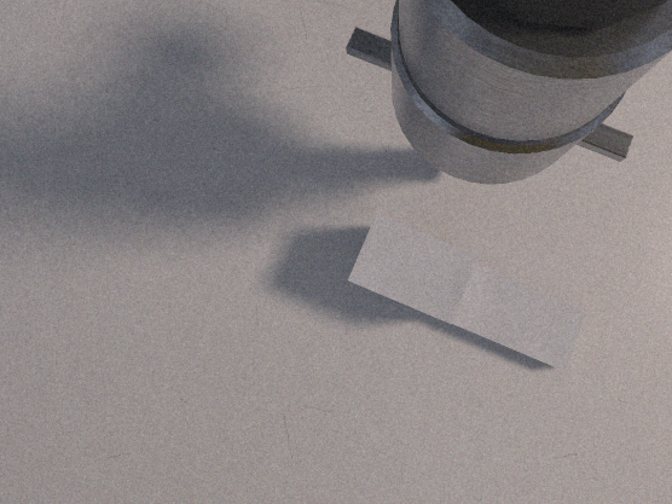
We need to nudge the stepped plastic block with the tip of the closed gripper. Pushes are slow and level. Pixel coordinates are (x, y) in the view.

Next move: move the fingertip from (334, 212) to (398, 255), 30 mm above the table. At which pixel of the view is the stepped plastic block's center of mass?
(441, 283)

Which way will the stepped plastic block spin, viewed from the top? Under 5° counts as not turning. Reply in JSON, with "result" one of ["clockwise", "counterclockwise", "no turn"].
{"result": "no turn"}
